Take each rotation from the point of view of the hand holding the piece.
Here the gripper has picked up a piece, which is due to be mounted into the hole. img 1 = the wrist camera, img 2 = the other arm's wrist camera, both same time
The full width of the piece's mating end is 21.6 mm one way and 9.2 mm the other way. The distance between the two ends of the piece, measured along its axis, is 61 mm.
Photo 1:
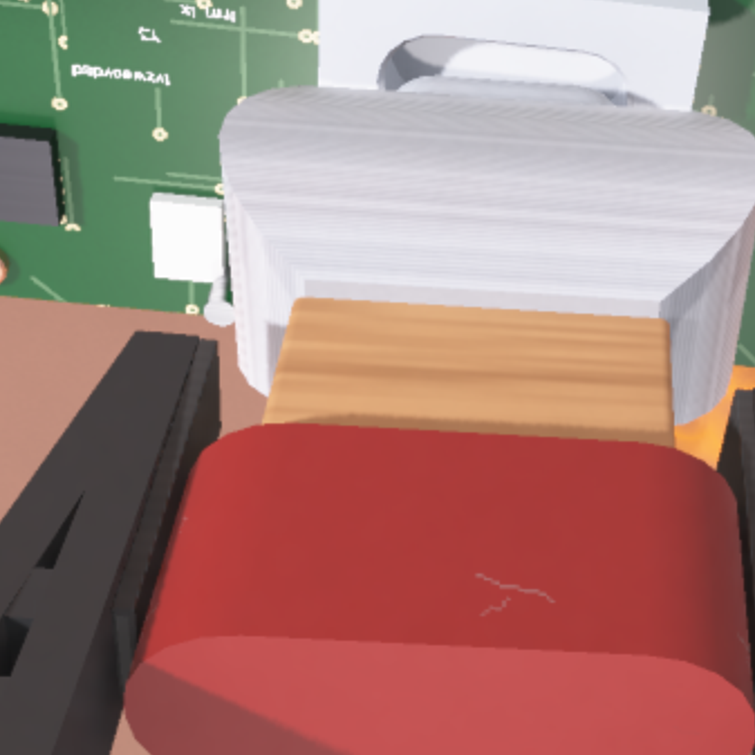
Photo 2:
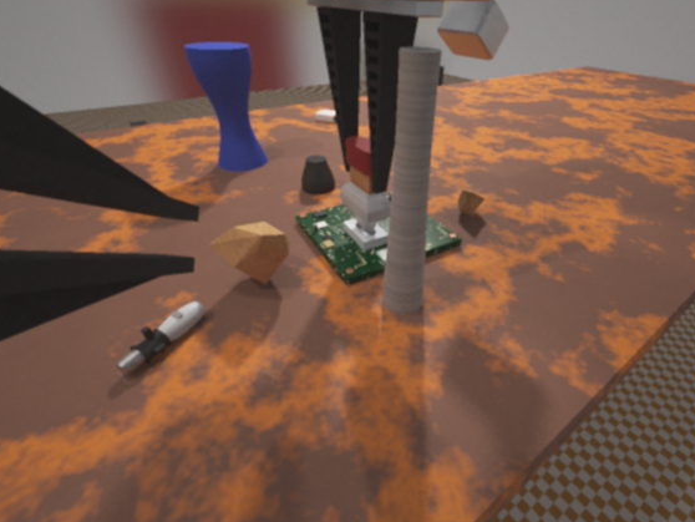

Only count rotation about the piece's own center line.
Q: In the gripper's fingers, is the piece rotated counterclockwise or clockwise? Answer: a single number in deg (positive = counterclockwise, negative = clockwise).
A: 2.7

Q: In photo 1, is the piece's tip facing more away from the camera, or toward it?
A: Away

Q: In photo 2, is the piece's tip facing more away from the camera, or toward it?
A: Away
